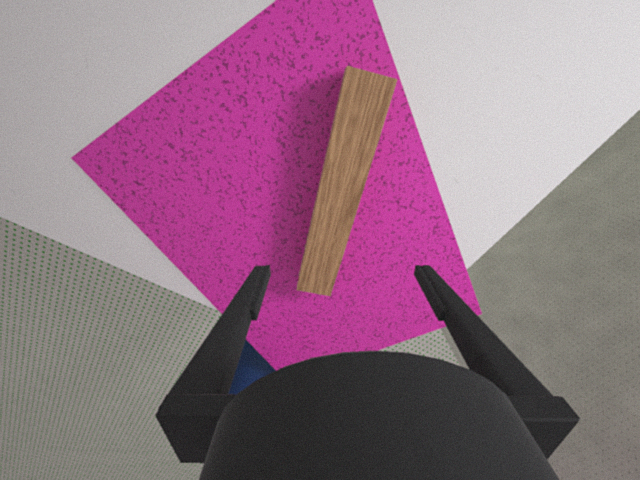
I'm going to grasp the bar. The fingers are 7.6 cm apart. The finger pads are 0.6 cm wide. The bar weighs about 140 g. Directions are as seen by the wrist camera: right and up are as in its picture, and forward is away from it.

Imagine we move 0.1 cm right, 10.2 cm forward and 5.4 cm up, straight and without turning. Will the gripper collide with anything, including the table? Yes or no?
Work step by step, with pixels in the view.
Path of the gripper's tip: (342, 269) to (333, 198)
Height above the table: 14.2 cm to 2.7 cm
Nothing is in the way.
Answer: No
